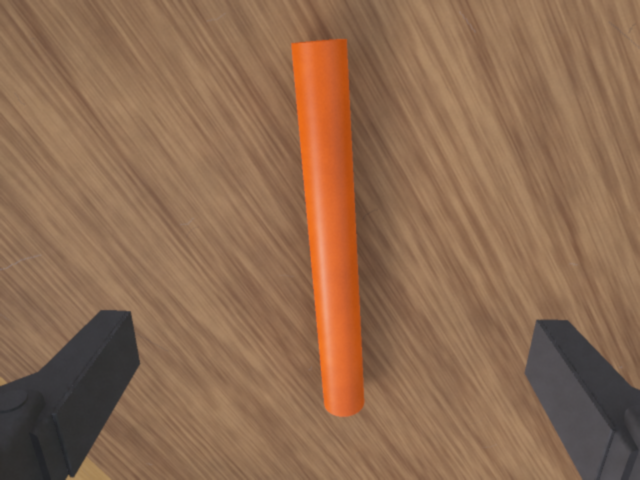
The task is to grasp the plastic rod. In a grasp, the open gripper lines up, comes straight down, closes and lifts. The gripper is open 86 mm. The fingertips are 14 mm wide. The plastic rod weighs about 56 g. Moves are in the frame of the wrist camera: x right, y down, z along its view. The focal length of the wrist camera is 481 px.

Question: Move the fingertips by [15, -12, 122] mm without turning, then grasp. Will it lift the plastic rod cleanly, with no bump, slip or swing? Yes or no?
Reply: Yes

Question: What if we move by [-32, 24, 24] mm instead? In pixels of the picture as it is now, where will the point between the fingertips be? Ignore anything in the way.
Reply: [209, 412]

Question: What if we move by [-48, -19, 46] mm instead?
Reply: [174, 249]

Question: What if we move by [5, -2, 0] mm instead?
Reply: [354, 332]
